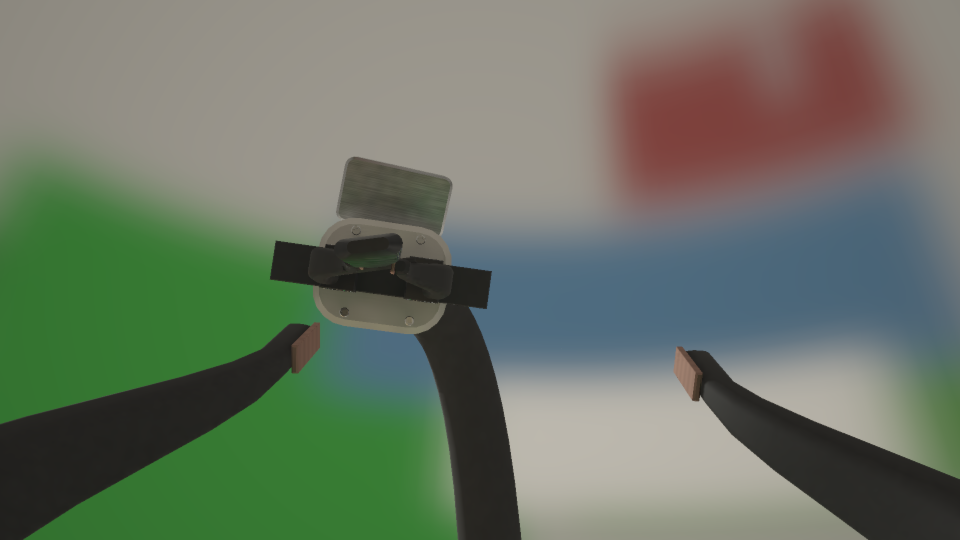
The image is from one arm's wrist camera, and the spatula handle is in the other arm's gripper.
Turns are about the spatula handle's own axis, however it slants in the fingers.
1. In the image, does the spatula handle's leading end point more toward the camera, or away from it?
Toward
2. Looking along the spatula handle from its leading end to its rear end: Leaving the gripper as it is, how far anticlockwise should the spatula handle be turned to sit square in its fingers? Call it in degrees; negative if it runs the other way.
-16
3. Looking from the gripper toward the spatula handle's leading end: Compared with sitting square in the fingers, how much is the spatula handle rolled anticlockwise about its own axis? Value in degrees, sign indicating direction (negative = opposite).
-16
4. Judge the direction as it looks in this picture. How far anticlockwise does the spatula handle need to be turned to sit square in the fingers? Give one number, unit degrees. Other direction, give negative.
-16
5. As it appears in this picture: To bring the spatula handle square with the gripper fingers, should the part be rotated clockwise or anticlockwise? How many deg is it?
Clockwise, 16 degrees
